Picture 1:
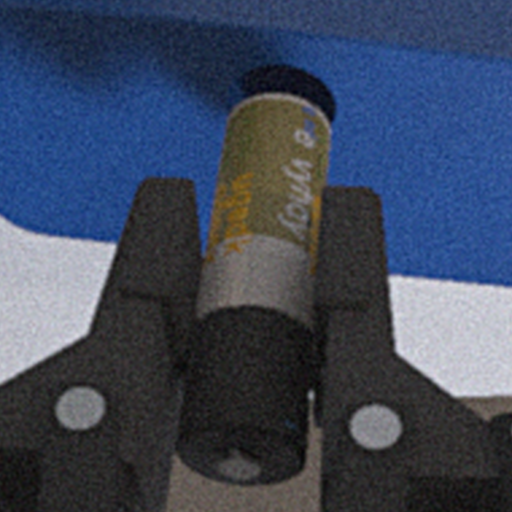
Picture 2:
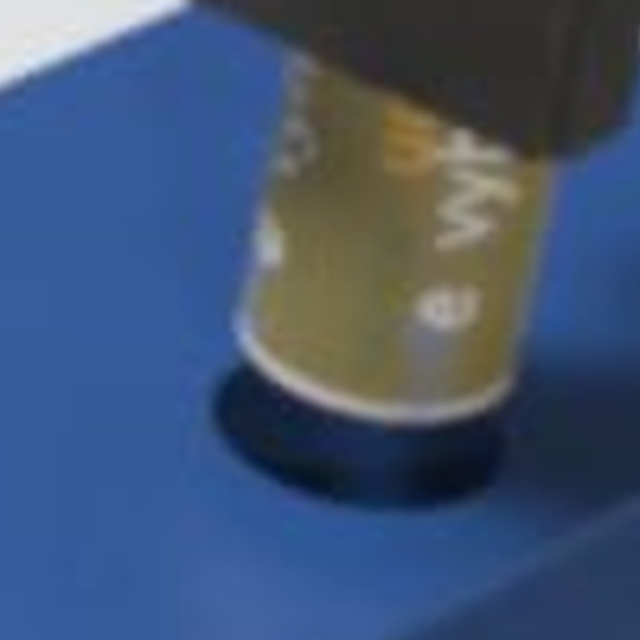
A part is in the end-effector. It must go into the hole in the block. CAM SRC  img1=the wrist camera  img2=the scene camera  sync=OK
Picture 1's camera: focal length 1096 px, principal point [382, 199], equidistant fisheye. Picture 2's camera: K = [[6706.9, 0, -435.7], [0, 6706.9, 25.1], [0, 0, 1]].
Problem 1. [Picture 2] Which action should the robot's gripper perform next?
It's lined up and straight, so guide it straight in.
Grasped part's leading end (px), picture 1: [278, 131]
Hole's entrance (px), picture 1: [281, 106]
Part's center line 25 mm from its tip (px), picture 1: [260, 276]
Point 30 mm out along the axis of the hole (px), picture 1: [260, 276]
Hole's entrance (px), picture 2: [358, 427]
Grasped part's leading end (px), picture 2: [375, 348]
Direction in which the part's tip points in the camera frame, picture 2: [-0.11, 0.86, 0.49]
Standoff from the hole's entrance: 5 mm
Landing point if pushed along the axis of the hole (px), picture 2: [358, 427]
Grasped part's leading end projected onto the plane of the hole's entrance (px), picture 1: [281, 106]

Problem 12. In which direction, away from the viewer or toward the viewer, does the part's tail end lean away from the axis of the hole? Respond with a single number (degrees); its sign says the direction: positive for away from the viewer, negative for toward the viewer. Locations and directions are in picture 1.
0
